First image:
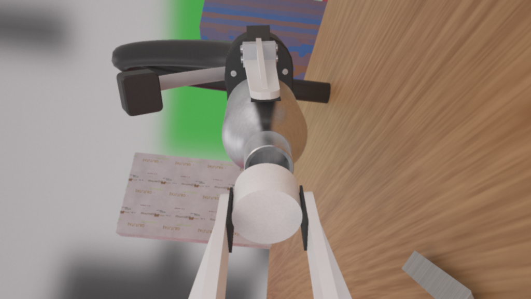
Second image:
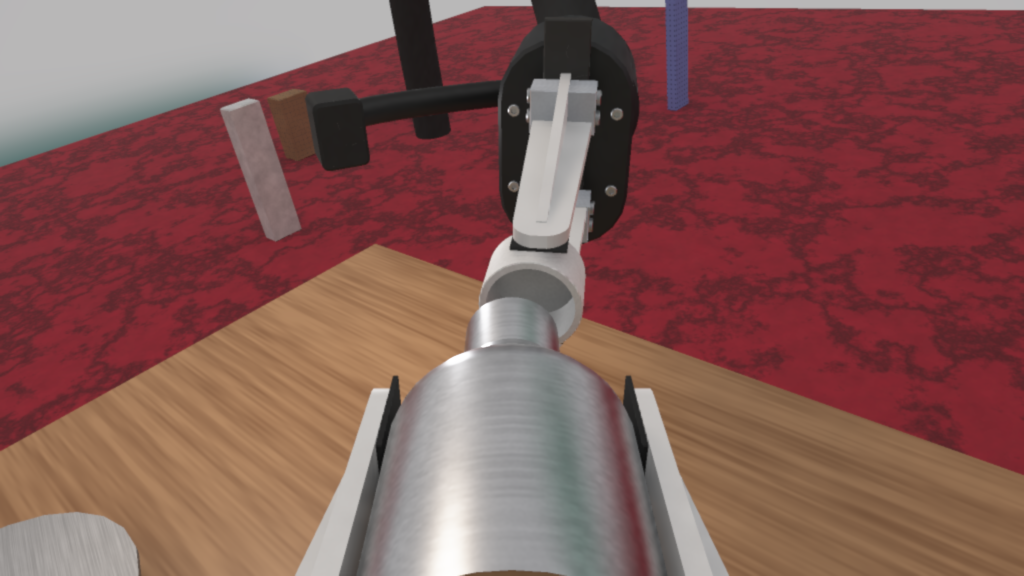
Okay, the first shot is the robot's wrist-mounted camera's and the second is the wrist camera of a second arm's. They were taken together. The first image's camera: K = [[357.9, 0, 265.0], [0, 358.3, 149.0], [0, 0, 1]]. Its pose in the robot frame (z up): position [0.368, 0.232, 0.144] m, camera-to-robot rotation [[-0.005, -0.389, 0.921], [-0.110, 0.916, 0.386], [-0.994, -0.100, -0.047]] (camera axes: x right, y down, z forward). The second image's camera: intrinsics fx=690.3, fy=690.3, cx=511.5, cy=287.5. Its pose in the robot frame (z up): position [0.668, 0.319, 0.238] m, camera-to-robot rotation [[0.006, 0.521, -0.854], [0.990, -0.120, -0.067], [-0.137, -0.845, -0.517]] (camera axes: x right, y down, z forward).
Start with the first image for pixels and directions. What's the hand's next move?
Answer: Swing the grasped cap's tail end 2° right and 7° towards the camera, pivoting on its leading end. Shift the grasped cap 2.3 mm right and 4.8 mm towards the camera. Then slide it straight on.
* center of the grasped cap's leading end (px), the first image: (266, 189)
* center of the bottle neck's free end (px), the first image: (269, 168)
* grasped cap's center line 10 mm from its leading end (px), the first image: (266, 203)
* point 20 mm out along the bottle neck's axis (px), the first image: (271, 189)
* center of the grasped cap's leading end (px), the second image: (530, 308)
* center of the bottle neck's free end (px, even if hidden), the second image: (511, 336)
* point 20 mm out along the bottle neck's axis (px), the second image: (511, 298)
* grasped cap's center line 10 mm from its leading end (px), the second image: (533, 289)
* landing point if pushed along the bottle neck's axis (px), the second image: (531, 329)
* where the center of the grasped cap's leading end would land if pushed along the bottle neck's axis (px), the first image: (265, 178)
